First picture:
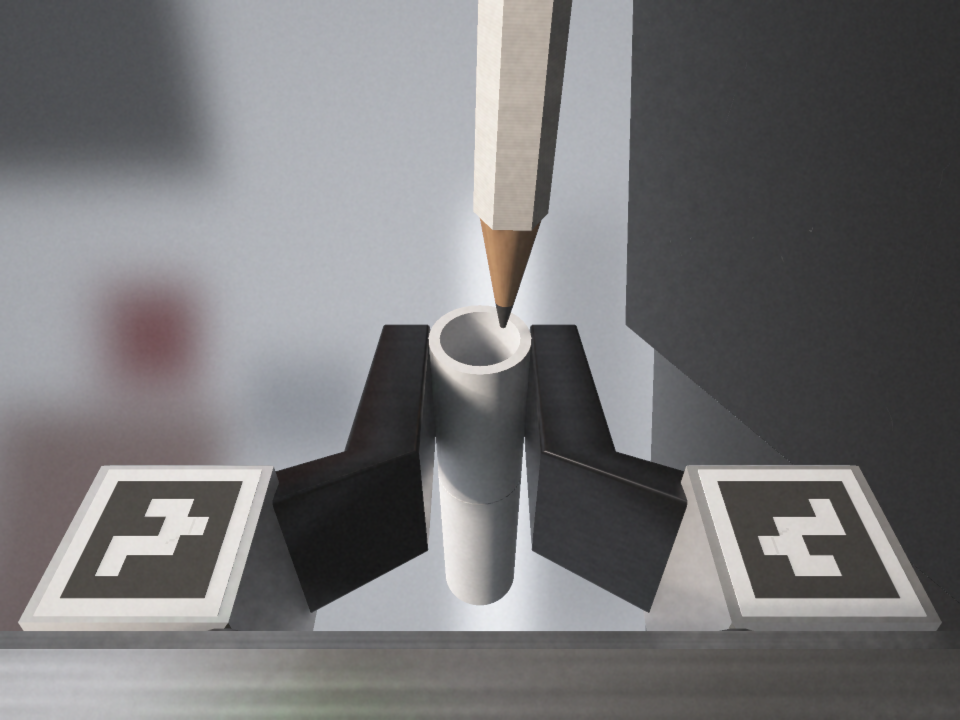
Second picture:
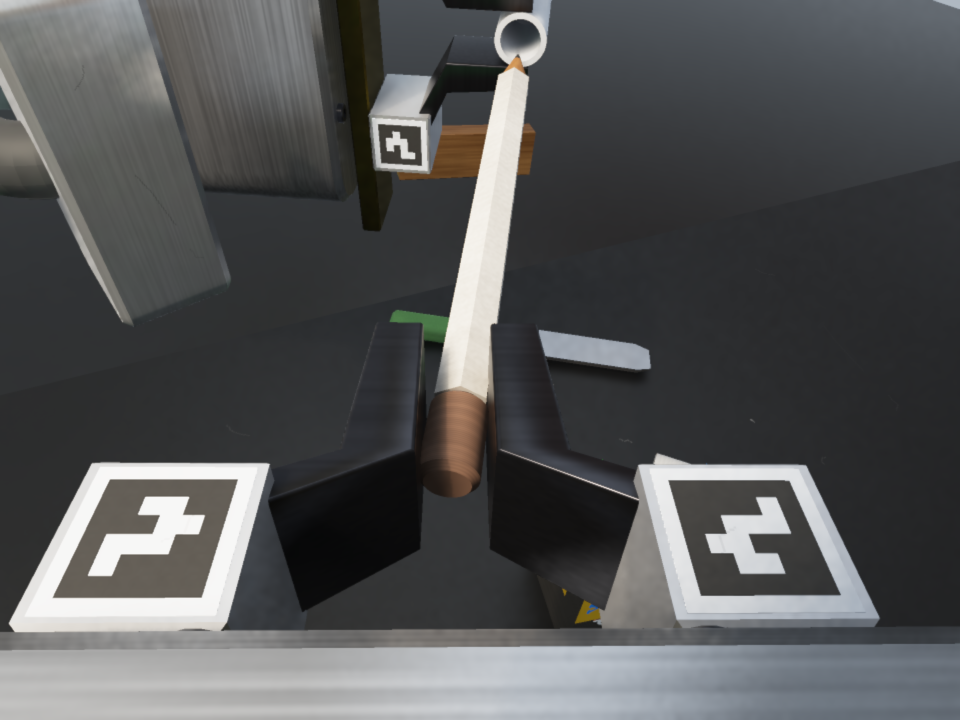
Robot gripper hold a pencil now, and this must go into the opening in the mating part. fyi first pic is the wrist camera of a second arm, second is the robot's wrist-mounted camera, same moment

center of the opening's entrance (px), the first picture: (479, 337)
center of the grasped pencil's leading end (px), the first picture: (503, 326)
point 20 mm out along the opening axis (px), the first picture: (479, 200)
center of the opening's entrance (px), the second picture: (520, 40)
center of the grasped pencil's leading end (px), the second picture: (518, 55)
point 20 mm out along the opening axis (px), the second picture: (514, 72)
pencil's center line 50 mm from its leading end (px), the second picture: (501, 158)
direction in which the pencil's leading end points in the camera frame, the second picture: [0.11, -0.73, 0.68]
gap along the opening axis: 2 mm
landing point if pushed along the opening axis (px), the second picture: (518, 52)
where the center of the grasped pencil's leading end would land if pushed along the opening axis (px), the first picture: (502, 339)
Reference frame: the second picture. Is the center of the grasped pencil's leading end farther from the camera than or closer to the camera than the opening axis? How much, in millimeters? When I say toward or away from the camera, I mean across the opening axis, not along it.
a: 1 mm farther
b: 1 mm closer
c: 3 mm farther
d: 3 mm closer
c
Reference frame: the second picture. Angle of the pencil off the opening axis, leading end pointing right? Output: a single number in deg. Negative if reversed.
-1
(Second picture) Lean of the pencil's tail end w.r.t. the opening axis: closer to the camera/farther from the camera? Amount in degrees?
farther, 2°
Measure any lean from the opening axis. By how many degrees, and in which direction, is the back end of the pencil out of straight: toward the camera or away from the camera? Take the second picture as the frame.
2°, away from the camera
